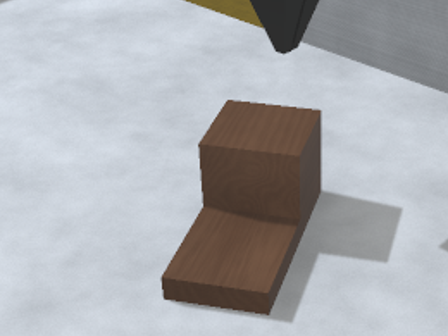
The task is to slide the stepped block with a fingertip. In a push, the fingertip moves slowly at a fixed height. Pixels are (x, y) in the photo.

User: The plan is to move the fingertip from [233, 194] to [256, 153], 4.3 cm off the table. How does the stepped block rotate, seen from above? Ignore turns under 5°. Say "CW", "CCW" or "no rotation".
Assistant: no rotation
